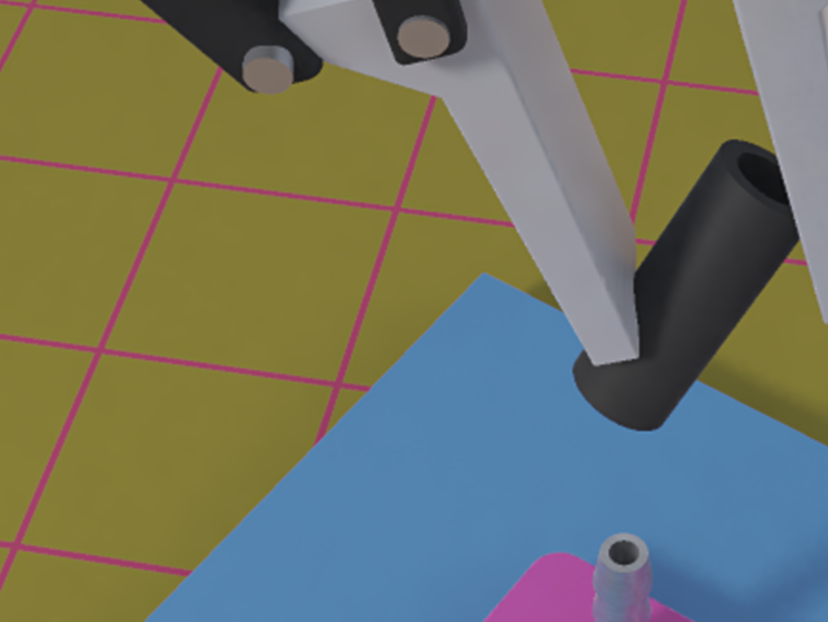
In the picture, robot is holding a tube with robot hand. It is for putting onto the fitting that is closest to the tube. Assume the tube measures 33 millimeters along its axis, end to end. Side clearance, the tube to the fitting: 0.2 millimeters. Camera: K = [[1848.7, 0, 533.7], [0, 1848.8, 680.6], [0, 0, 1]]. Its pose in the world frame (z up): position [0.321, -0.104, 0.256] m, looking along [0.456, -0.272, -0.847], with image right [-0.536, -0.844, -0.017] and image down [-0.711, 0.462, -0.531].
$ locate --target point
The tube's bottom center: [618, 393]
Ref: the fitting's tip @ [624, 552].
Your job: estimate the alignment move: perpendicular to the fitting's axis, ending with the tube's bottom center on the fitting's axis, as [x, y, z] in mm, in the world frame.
[-2.5, 0.0, 0.0]

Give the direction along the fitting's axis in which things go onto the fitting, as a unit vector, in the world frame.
[0.00, 0.00, -1.00]

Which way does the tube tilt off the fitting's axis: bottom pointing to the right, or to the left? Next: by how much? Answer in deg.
Left, 29°

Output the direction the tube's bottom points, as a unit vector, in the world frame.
[0.10, 0.52, -0.85]

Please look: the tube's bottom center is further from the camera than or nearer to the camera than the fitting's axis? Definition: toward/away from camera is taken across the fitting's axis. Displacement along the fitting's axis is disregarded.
Further

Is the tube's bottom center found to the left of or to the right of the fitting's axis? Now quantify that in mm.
Left, 1.5 mm

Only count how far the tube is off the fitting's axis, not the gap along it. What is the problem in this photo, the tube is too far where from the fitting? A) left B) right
A

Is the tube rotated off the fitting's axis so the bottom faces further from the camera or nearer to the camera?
Nearer

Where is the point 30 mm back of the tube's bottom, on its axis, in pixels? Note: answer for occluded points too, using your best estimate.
[753, 203]

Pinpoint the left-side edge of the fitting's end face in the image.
[599, 551]

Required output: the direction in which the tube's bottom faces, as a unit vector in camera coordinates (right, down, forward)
[-0.48, 0.62, 0.63]

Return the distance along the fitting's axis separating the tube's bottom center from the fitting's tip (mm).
30.2 mm

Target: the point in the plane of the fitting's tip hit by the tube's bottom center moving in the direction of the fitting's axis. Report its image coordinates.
[613, 540]
